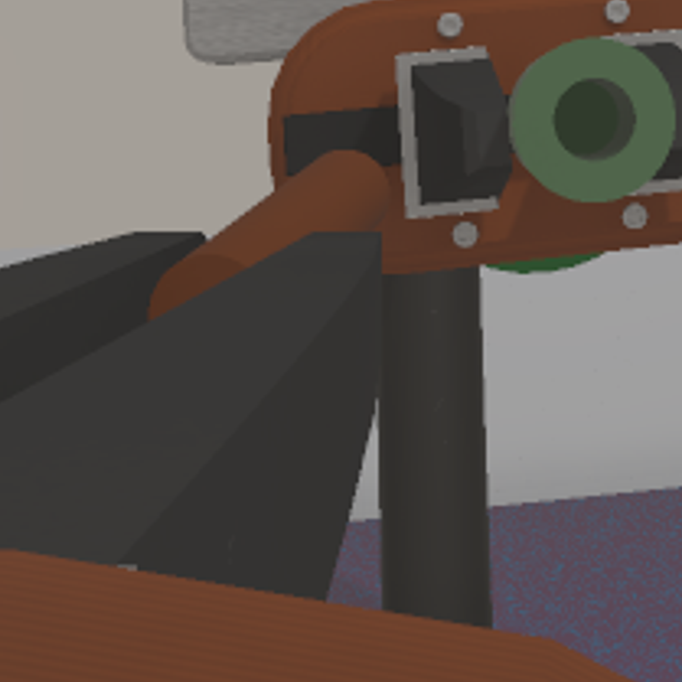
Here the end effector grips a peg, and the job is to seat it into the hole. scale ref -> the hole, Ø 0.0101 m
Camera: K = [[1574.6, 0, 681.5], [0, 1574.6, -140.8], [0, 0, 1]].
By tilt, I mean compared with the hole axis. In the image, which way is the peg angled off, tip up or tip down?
Tip up
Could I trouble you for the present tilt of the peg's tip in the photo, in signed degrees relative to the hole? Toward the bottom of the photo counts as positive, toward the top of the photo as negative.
-9°
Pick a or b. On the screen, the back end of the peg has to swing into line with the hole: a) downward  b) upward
b
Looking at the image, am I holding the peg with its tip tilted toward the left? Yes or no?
No
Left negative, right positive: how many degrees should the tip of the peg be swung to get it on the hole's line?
-9°
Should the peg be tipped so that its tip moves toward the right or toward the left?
Its tip should move toward the left.
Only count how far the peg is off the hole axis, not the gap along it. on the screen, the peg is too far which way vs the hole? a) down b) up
a
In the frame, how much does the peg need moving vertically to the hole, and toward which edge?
8 mm, toward the top edge
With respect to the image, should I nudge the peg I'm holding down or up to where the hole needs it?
up
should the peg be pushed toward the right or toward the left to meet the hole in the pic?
toward the right
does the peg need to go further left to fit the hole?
no
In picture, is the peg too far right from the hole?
No
